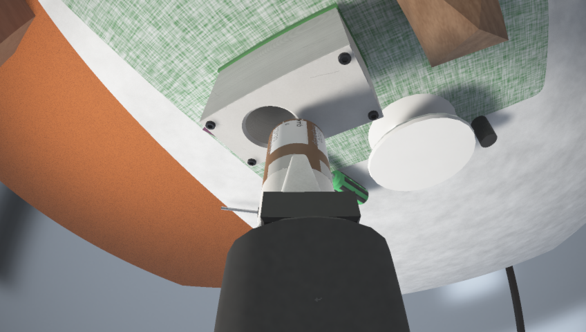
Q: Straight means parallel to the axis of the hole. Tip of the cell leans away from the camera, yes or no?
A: Yes

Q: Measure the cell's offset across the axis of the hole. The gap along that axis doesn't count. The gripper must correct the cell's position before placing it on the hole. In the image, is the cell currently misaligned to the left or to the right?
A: To the right

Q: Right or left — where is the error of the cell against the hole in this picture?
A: Right
